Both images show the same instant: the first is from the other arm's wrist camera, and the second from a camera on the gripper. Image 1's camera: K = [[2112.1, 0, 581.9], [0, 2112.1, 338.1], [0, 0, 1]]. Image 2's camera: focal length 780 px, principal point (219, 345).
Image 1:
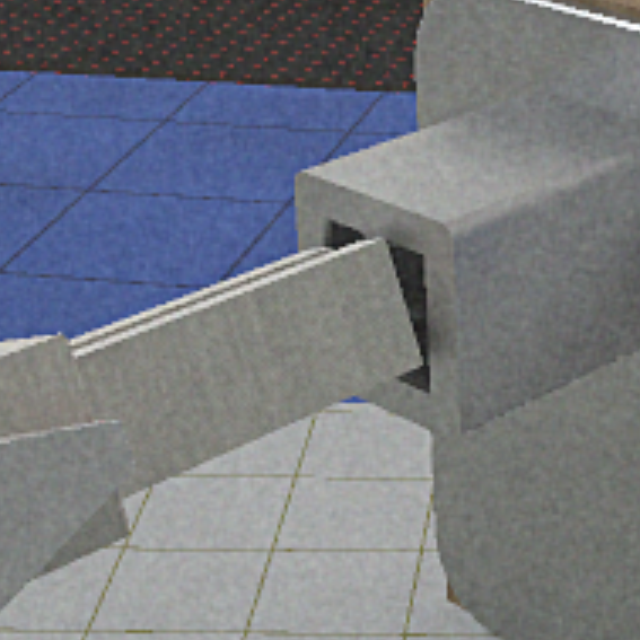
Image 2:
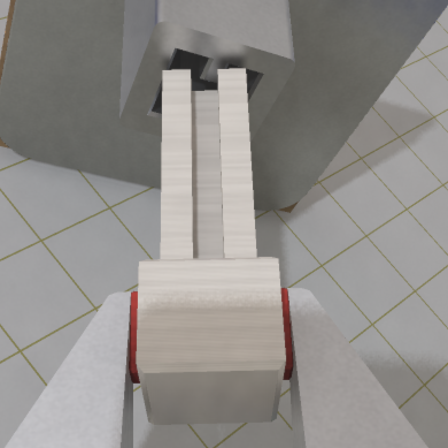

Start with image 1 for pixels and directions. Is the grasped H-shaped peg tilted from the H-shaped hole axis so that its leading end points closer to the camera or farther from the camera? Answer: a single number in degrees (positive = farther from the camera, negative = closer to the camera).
0
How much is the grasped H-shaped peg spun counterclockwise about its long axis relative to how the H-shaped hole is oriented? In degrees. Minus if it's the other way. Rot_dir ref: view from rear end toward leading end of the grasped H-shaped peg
21
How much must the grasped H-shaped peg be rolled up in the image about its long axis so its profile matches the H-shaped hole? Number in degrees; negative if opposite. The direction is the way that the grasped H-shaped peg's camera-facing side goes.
-21
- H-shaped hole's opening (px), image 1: (375, 304)
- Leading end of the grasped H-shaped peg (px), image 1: (364, 306)
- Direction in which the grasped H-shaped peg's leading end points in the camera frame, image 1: [0.68, -0.32, 0.66]
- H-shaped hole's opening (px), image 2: (203, 94)
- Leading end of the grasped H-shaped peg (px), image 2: (204, 100)
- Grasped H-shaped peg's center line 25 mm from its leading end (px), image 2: (207, 210)
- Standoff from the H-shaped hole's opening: 2 mm
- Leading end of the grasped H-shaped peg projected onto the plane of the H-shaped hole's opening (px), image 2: (204, 93)
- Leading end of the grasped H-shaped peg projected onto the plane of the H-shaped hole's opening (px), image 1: (375, 301)
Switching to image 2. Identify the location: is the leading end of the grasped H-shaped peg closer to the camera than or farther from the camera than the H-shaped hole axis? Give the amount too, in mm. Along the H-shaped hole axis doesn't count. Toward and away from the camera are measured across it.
0 mm
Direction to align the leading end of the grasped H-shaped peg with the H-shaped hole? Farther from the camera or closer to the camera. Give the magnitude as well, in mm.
0 mm
